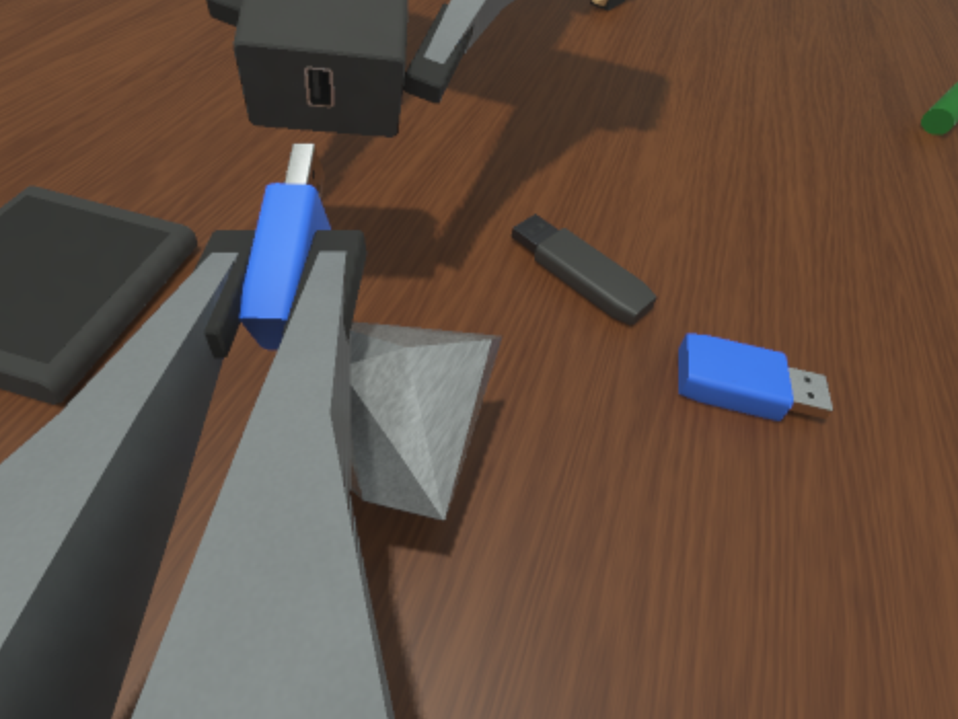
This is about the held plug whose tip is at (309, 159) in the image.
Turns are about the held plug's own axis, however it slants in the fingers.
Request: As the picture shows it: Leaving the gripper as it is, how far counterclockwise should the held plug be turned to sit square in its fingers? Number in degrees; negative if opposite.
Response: 1
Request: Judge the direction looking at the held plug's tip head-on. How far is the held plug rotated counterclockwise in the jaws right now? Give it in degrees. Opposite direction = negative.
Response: 1
